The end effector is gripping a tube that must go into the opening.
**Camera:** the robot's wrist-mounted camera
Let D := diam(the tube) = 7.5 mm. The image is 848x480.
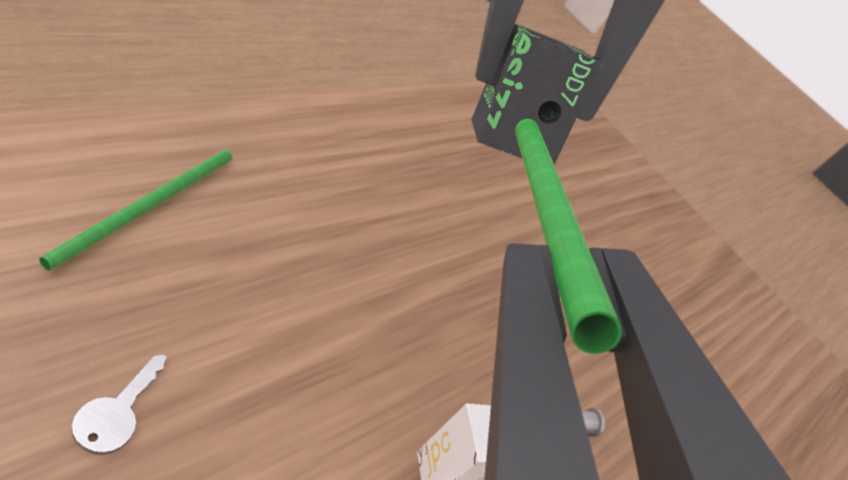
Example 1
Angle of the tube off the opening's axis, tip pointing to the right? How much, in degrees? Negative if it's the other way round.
3

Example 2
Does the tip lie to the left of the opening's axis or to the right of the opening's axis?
left

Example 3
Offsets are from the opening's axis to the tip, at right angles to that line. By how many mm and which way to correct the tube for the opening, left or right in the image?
11.2 mm right

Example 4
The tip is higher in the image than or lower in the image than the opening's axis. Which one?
lower

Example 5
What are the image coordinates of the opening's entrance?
(549, 112)

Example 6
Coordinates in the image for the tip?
(526, 130)

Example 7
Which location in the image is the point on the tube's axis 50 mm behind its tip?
(543, 178)

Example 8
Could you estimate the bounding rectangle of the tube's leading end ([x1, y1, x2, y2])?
[515, 119, 538, 141]

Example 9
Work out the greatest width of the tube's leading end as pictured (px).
24 px

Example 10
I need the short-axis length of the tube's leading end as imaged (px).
22 px

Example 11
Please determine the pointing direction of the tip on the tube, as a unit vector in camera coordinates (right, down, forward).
[0.07, -0.40, 0.91]

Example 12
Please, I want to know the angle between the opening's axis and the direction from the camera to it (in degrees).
17 deg

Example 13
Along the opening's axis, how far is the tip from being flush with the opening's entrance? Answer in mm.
21.7 mm

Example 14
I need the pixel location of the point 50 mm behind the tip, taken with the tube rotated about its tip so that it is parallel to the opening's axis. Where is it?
(554, 179)

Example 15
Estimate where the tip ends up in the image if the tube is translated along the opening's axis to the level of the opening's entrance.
(518, 115)

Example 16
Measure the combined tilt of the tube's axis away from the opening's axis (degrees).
3 deg
